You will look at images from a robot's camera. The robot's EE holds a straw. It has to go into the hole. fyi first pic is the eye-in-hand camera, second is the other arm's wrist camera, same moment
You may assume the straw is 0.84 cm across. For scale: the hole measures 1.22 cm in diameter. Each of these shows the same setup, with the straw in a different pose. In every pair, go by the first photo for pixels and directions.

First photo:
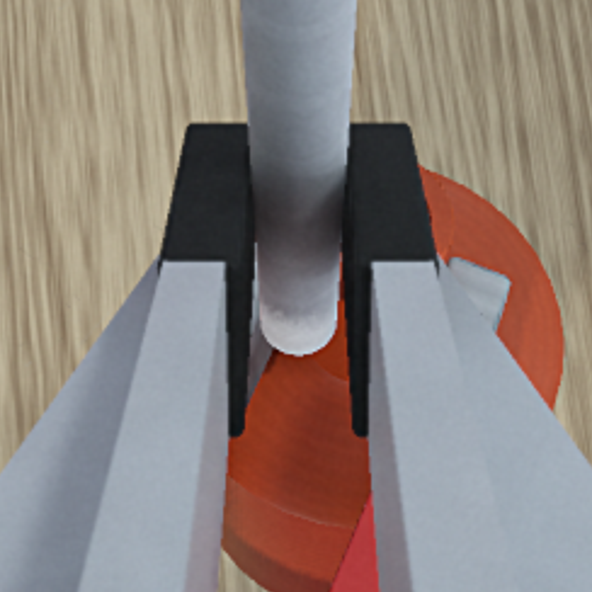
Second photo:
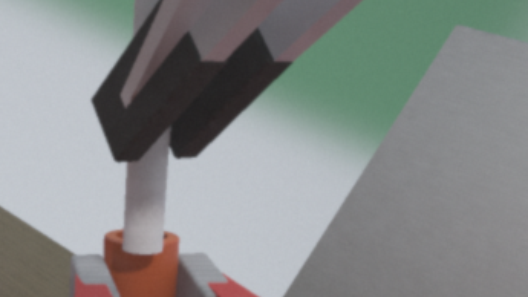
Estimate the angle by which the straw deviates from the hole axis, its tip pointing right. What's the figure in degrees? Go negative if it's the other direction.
0.0

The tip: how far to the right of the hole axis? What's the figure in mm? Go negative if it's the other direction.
-8.2

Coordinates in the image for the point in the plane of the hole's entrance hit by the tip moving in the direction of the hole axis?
(298, 319)

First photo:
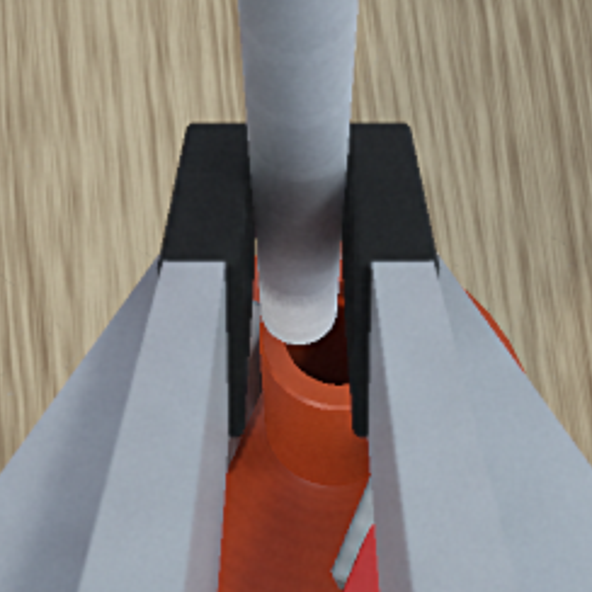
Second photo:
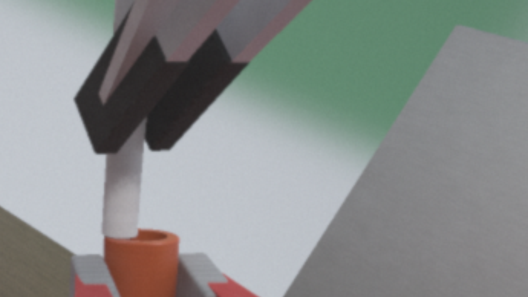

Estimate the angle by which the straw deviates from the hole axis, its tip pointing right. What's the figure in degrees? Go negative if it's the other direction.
0.0

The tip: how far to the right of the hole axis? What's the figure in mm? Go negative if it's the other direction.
-4.5

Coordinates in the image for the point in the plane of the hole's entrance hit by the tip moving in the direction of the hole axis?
(298, 309)

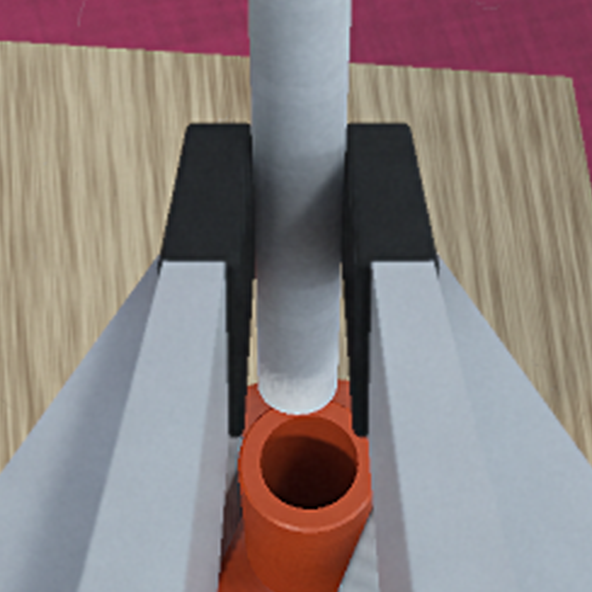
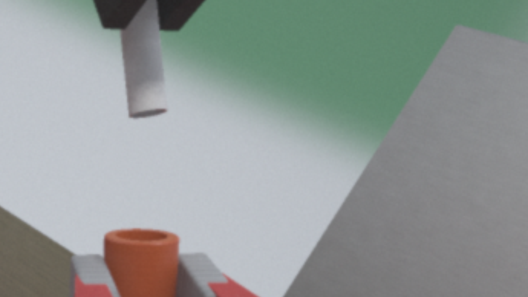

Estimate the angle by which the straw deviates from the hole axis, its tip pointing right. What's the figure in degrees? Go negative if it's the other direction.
0.0

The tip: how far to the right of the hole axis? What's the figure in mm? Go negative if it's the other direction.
-1.4

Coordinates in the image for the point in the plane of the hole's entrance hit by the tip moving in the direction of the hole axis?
(297, 475)

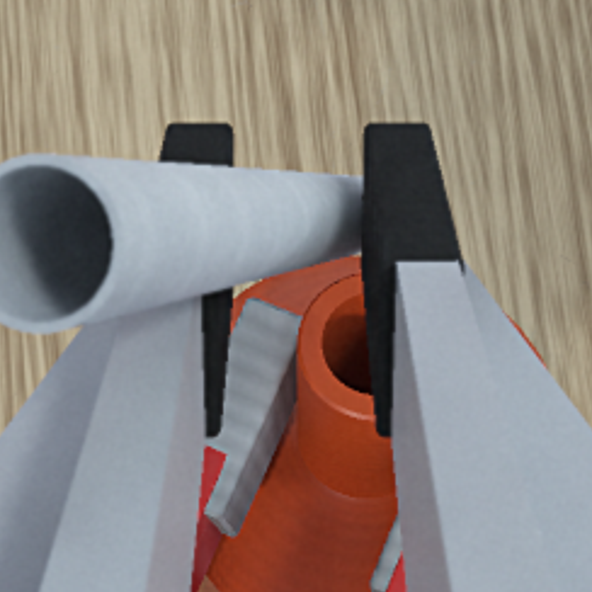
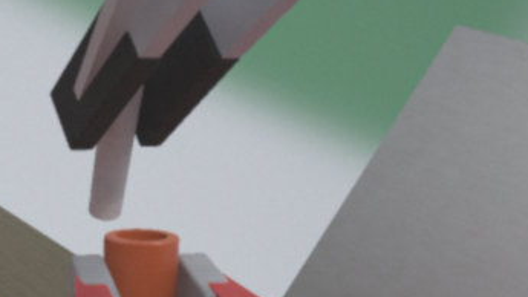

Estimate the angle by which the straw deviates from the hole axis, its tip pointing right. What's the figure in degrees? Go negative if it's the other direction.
8.7

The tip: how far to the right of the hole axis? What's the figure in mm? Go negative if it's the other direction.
-2.9

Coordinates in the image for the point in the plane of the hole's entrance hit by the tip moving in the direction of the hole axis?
(363, 229)
